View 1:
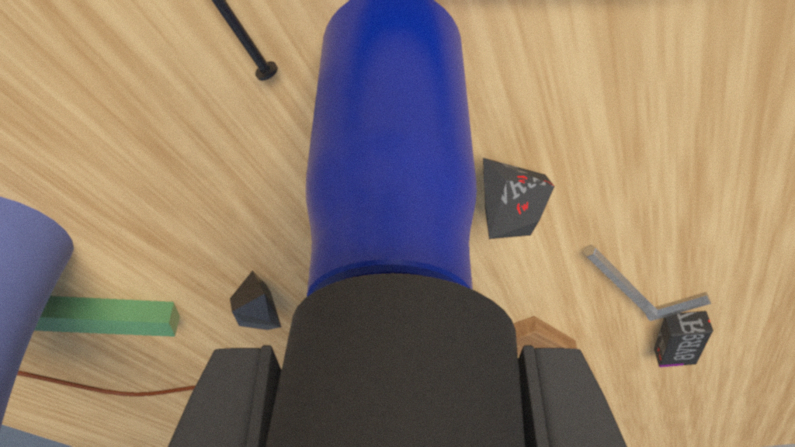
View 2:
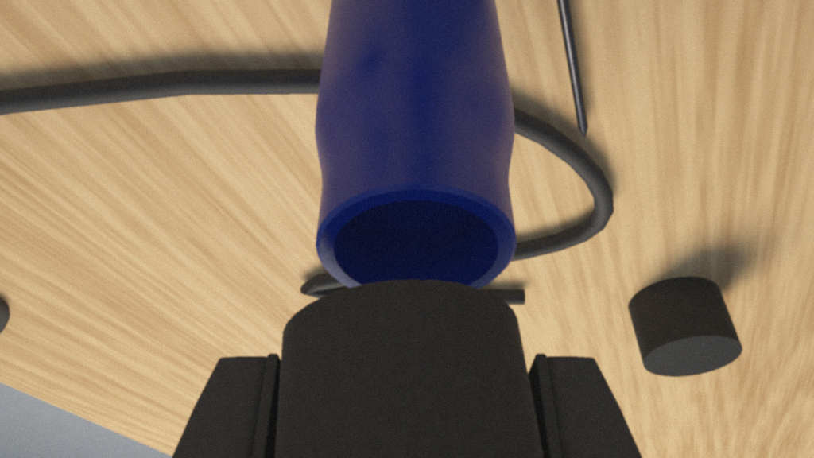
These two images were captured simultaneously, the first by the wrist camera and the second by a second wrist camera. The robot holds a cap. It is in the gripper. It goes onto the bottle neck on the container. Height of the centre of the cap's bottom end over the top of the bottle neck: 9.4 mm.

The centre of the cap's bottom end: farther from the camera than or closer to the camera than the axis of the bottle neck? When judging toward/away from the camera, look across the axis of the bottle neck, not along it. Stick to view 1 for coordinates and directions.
closer

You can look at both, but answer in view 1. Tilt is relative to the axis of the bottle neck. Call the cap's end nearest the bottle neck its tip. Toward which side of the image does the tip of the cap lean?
Right

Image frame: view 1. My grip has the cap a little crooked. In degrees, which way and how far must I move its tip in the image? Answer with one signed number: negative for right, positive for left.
4°

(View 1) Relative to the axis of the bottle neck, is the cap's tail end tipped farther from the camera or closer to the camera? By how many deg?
3° closer

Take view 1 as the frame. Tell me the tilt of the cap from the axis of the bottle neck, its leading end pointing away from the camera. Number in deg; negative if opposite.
+3
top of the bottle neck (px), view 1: (390, 306)
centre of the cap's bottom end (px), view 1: (403, 335)
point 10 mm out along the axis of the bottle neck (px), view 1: (389, 360)
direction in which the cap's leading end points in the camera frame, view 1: [0.06, -0.77, 0.63]
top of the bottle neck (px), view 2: (415, 253)
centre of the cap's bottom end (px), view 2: (401, 336)
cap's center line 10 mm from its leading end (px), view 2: (405, 402)
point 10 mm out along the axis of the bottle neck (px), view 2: (416, 312)
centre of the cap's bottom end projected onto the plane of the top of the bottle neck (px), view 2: (401, 283)
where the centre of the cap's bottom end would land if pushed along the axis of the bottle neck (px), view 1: (402, 283)
